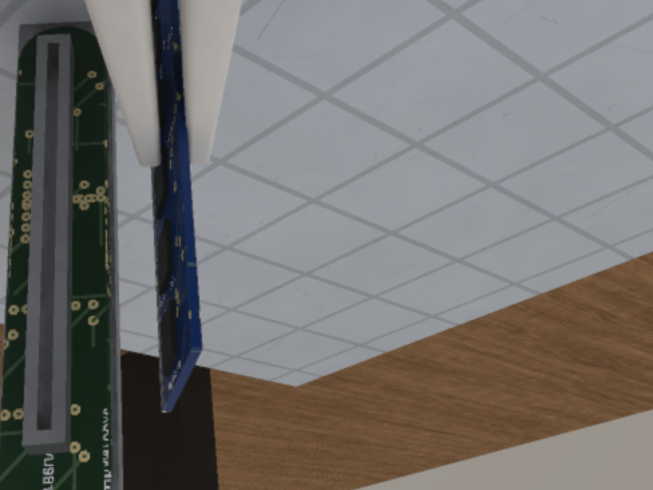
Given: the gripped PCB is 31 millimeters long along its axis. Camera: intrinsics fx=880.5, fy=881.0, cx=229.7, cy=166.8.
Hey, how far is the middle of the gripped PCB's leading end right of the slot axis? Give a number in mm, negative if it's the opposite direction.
21.0
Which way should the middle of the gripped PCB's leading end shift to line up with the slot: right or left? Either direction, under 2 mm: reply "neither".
left
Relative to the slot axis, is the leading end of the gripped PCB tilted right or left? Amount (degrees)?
left, 10 degrees
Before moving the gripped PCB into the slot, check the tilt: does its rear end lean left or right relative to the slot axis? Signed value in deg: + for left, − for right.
-10
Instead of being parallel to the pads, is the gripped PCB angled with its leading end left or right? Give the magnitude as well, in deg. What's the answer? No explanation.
left, 10 degrees
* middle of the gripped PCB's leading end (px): (155, 189)
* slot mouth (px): (49, 212)
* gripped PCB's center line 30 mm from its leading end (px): (179, 98)
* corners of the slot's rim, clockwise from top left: (47, 47), (59, 46), (51, 423), (36, 424)
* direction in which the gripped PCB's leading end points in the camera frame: [-0.20, 0.52, 0.83]
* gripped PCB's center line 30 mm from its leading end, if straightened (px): (146, 98)
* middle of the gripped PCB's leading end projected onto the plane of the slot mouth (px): (158, 212)
